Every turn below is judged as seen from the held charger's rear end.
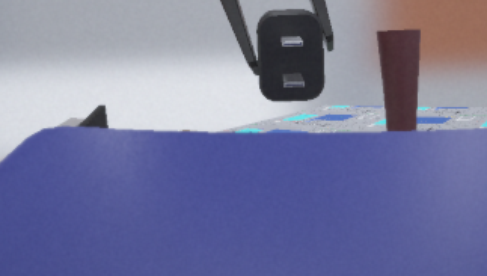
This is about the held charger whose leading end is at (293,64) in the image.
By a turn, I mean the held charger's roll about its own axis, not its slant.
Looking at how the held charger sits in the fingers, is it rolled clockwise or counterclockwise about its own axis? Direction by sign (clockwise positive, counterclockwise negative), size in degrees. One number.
-16
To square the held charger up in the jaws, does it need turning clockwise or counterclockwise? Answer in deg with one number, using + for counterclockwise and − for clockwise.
-16
